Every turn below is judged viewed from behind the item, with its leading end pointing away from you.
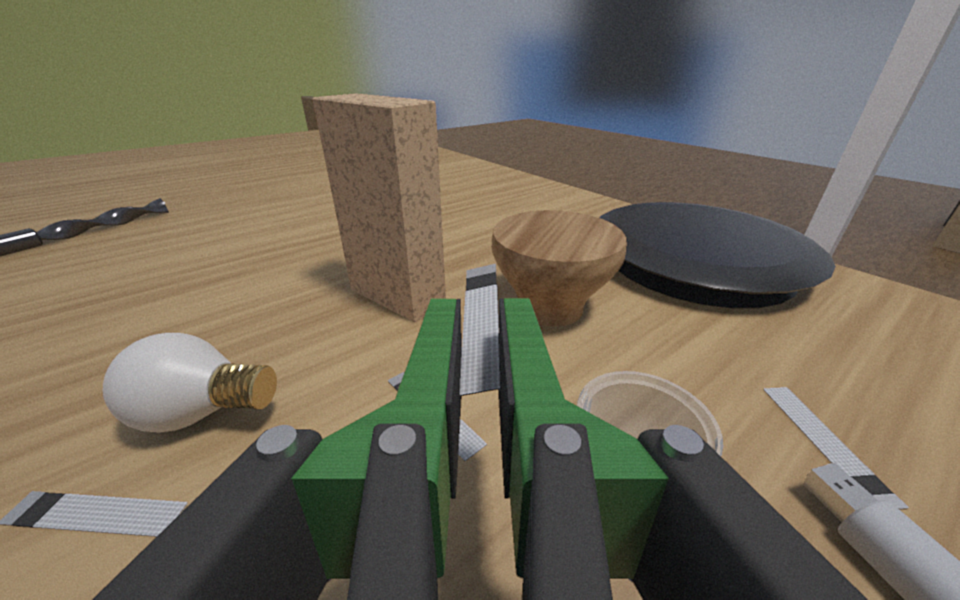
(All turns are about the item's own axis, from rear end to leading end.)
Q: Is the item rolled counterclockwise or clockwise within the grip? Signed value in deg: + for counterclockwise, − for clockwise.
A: 16
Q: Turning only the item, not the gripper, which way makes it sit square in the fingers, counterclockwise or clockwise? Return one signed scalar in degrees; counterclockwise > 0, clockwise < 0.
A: -16
